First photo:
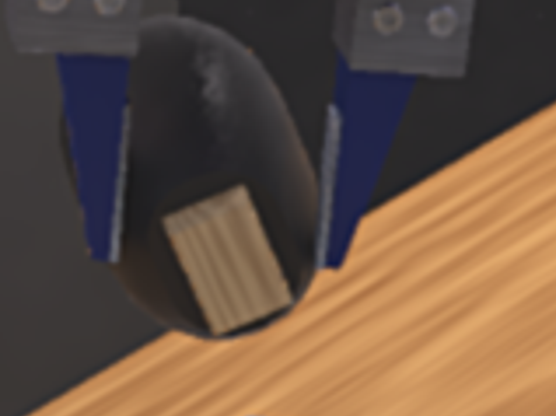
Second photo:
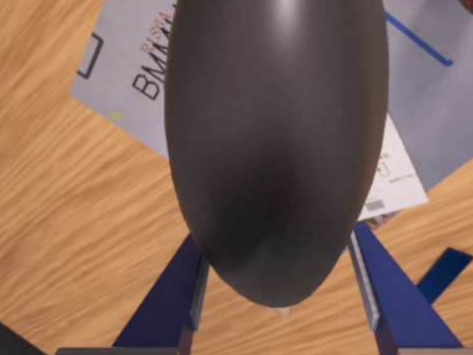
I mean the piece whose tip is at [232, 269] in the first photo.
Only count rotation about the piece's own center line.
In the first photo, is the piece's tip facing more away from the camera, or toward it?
Toward

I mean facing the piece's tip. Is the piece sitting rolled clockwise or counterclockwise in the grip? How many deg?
Counterclockwise, 27°

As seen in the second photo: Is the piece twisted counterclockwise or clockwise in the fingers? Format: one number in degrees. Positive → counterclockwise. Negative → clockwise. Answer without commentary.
-27
